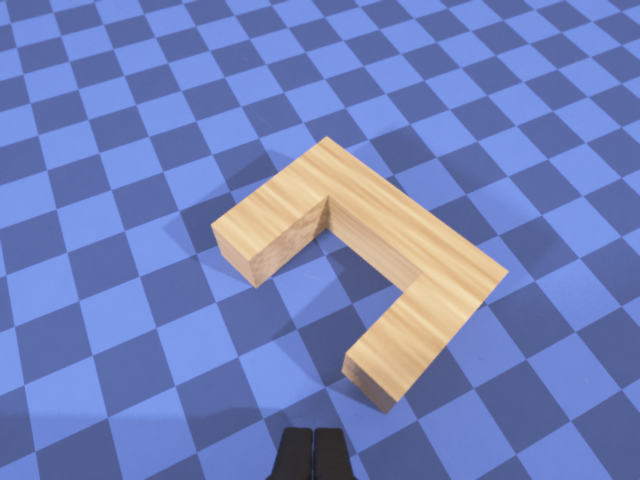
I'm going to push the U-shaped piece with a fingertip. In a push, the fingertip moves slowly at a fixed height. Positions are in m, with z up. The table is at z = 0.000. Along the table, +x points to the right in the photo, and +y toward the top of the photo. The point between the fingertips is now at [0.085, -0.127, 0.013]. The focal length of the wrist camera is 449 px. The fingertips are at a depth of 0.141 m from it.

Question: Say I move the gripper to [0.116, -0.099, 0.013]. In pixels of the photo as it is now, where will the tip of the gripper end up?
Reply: [401, 362]

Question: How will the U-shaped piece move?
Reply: It slides, and turns counterclockwise by about 15° (seen from above).

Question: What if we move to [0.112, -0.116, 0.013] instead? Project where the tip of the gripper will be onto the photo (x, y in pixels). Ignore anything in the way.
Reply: [394, 414]

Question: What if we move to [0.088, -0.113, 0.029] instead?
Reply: [322, 396]
